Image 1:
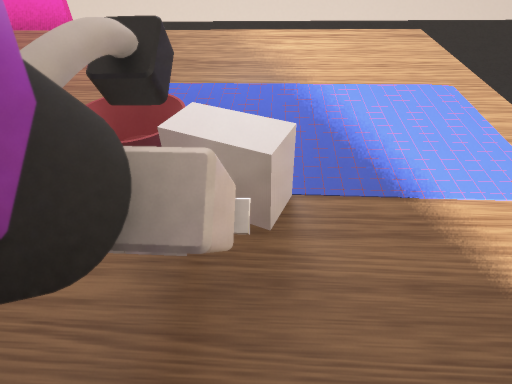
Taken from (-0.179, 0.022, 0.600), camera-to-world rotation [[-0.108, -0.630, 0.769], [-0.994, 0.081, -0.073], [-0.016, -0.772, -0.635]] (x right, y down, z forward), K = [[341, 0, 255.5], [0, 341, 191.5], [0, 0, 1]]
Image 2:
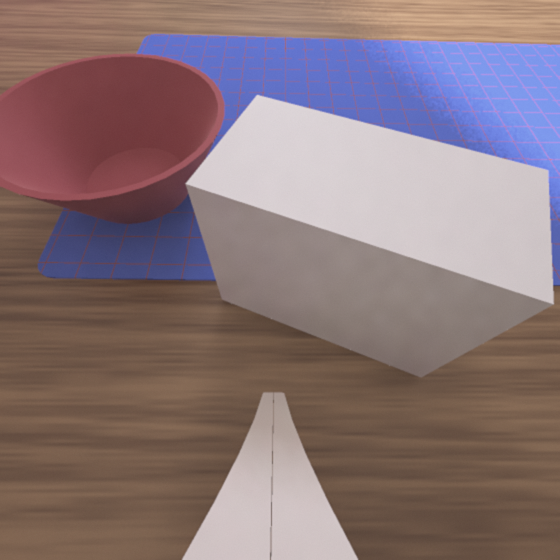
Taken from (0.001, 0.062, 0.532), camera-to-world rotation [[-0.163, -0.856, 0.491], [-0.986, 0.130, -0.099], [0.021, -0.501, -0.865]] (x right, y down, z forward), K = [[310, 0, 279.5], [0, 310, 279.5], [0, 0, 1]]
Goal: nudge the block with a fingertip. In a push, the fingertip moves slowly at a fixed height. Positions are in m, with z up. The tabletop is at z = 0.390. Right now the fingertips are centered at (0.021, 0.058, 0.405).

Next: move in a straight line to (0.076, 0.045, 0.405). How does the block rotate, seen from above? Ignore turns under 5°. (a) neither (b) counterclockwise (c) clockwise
c

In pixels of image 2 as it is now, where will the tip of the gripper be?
(283, 274)

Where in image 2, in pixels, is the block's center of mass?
(347, 249)

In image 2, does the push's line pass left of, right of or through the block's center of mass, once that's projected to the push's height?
Left of it

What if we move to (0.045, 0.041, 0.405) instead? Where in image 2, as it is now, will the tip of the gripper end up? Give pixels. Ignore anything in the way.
(305, 335)
